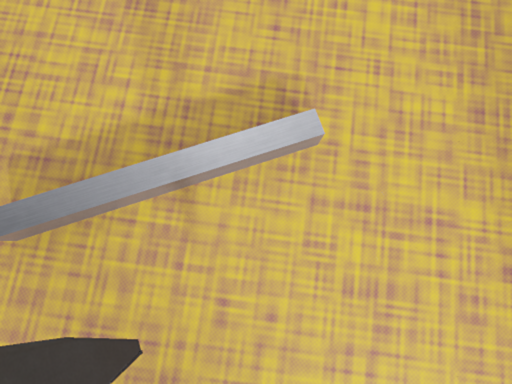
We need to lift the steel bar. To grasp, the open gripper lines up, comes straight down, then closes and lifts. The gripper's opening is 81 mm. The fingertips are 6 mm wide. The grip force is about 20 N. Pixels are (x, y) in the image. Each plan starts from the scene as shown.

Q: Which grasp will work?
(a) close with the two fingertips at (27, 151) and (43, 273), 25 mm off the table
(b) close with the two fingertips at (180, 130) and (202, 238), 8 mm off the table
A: (b)
